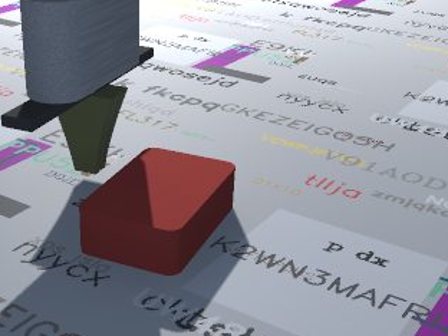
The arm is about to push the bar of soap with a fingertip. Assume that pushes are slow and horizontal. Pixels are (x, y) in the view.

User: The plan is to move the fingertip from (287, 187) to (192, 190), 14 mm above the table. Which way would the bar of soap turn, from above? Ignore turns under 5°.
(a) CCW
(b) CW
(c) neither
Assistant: a
